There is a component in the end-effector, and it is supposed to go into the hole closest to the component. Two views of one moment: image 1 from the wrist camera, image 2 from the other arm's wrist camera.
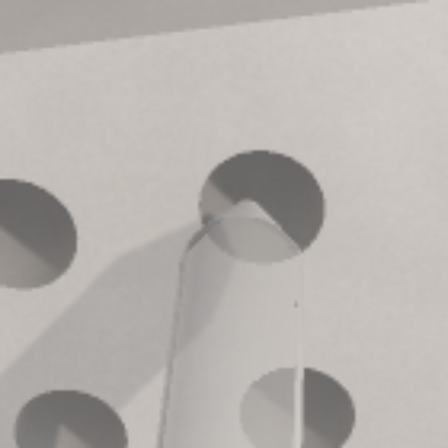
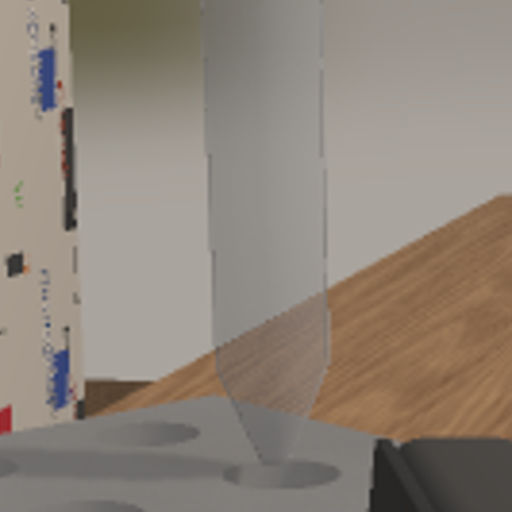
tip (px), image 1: x=247, y=213
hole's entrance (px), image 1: x=261, y=208
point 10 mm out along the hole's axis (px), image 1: x=256, y=253
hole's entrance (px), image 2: x=281, y=474
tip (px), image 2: x=274, y=462
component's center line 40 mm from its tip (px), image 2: x=264, y=124
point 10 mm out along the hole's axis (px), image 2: x=281, y=392
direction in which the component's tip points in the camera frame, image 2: [0.08, 0.95, 0.32]
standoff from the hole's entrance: 1.1 mm
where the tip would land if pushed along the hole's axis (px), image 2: x=274, y=471
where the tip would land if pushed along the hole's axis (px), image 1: x=247, y=208

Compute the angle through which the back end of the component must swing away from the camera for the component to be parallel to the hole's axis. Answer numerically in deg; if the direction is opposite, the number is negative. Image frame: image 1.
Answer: -2

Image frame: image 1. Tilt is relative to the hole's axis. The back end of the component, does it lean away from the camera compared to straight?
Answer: Yes

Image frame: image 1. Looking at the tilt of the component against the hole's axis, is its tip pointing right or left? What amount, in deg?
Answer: left, 1°

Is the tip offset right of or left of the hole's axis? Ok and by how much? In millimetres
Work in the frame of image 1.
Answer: left, 1.6 mm
